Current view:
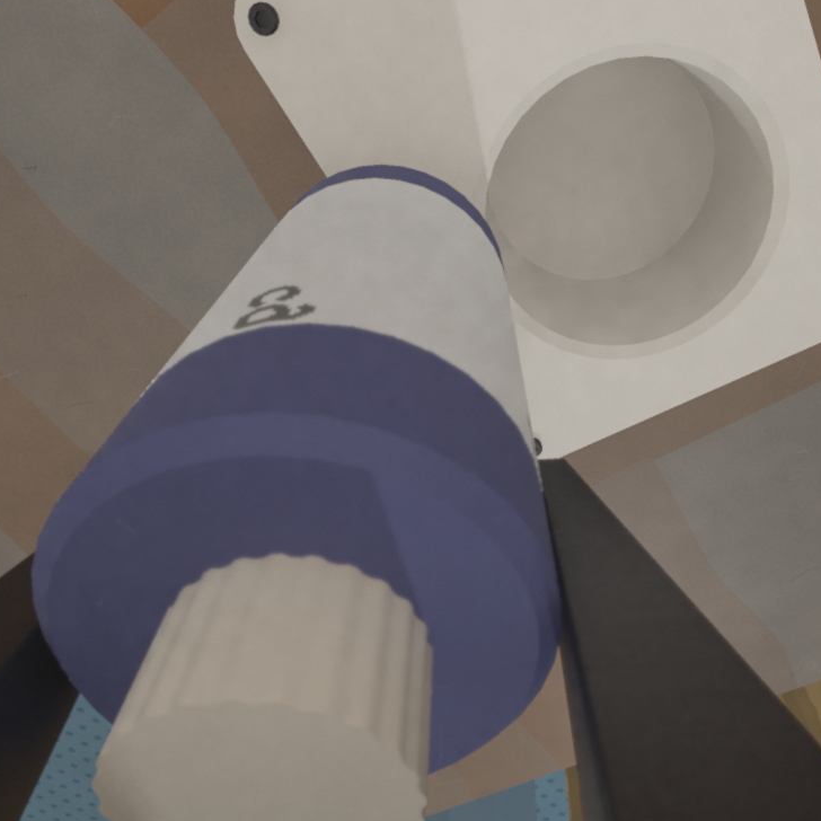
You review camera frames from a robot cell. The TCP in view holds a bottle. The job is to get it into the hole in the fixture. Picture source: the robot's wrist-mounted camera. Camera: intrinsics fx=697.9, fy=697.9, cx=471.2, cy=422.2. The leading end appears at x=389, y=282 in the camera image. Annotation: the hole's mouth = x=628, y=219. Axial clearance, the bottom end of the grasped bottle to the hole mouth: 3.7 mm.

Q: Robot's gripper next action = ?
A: Swing the bottle's tail end 2° left, pivoting on its leading end. Move the bottle 4.33 cm right and 0.67 cm closer to the camera. Then push it straight in.

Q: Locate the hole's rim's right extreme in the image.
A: x=776, y=207

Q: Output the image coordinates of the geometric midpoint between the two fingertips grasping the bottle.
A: x=345, y=487

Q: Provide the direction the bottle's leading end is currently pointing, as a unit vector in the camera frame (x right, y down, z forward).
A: [-0.02, -0.52, 0.85]

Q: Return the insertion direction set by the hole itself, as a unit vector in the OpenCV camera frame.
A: [0.02, -0.52, 0.85]

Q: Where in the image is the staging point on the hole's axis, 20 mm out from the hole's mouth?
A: x=650, y=255

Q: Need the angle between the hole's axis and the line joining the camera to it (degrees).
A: 18°

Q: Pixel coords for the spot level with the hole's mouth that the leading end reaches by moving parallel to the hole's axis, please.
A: x=392, y=275

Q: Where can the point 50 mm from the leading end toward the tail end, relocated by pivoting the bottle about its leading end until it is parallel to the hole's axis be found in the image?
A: x=337, y=427
